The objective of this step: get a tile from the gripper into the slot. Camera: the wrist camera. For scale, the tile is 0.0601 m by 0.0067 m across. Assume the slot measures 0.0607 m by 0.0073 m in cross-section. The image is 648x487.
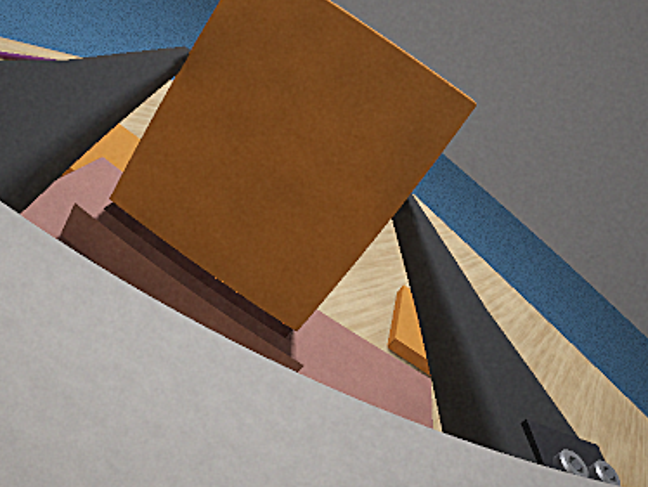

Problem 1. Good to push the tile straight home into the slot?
Yes. It's lined up and straight, so guide it straight in.
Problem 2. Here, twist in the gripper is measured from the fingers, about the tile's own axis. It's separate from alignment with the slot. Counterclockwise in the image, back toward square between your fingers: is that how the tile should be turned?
Yes
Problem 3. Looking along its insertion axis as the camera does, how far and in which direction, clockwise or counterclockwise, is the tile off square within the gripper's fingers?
It's 10° clockwise off square in the fingers.
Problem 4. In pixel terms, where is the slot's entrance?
(198, 270)
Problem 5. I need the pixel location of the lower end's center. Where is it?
(204, 261)
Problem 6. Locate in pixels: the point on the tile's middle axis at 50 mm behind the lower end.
(309, 107)
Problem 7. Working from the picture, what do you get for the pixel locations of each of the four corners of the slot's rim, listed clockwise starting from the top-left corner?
(102, 208), (115, 199), (295, 326), (289, 341)
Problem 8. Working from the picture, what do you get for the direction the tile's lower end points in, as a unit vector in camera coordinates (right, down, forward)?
[-0.54, 0.80, 0.27]
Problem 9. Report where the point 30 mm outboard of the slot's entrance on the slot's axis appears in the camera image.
(256, 185)
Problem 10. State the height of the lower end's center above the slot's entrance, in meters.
0.0036 m
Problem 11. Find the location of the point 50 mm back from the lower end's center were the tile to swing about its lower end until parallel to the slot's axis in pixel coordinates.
(309, 107)
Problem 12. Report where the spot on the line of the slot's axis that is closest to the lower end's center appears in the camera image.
(205, 261)
